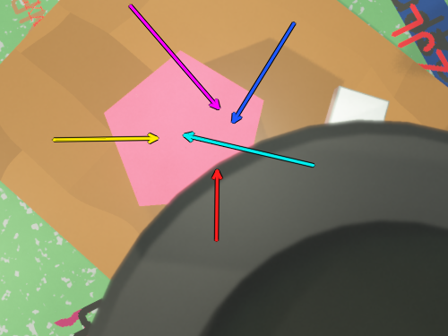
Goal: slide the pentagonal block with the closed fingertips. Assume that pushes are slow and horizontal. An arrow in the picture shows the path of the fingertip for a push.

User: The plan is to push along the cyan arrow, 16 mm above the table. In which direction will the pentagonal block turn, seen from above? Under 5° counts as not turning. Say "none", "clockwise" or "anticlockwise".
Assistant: none
